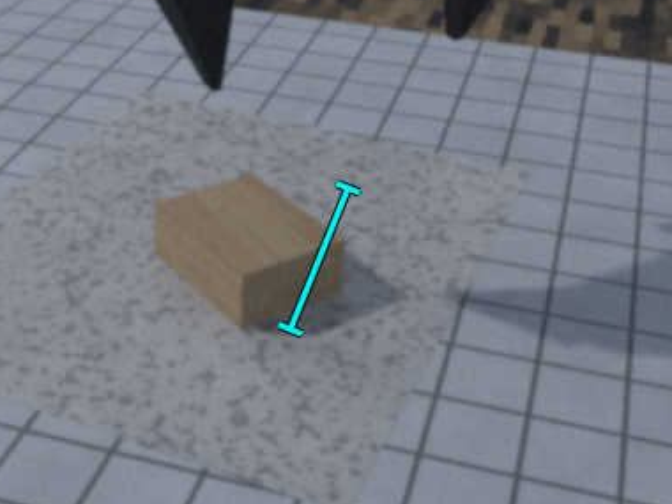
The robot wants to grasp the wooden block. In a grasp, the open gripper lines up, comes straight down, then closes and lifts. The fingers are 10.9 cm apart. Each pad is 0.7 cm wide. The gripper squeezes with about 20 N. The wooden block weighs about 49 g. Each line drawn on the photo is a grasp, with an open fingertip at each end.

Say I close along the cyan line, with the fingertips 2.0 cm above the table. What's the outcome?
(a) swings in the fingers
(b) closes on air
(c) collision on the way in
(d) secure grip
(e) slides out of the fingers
e
